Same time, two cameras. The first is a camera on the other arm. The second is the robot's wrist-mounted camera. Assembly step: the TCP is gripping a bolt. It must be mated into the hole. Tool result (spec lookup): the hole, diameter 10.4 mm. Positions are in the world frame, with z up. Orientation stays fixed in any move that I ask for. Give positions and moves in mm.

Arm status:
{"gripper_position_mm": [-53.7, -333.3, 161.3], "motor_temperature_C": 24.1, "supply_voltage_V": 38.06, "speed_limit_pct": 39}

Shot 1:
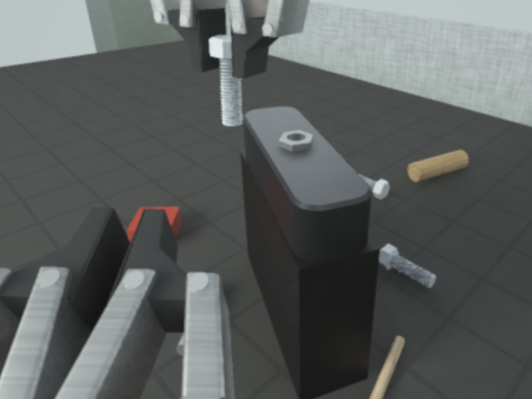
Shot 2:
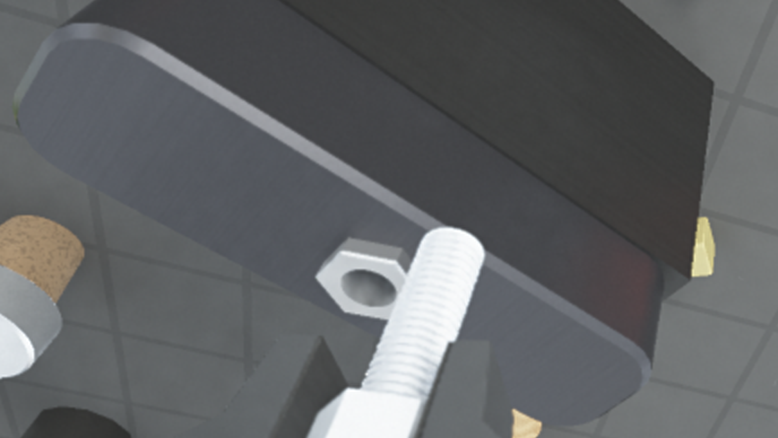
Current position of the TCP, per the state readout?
[-53.7, -333.3, 161.3]
